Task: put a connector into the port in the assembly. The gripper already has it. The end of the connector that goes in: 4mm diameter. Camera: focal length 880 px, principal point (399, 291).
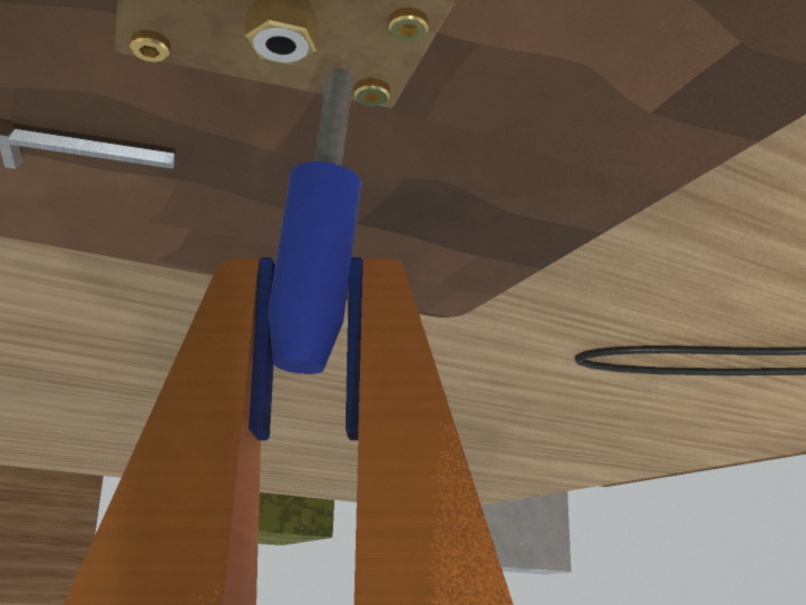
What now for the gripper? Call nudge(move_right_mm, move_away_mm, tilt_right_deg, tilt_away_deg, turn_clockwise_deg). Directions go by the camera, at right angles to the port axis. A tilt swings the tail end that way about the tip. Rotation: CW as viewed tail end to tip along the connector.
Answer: nudge(-9.2, -0.4, 4, -1, 0)

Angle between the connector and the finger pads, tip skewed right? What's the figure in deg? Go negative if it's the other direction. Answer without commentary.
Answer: +6

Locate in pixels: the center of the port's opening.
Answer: (280, 45)

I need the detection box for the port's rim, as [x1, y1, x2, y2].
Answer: [265, 35, 296, 54]

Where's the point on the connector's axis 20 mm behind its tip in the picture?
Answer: (323, 191)

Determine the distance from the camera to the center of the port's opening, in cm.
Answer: 13.9 cm

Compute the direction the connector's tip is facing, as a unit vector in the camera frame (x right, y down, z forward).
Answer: [0.10, -0.93, 0.36]

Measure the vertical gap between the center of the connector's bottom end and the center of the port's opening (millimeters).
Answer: 3.8

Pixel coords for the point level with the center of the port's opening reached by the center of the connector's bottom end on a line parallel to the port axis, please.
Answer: (341, 53)

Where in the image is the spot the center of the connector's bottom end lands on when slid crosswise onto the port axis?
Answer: (279, 66)
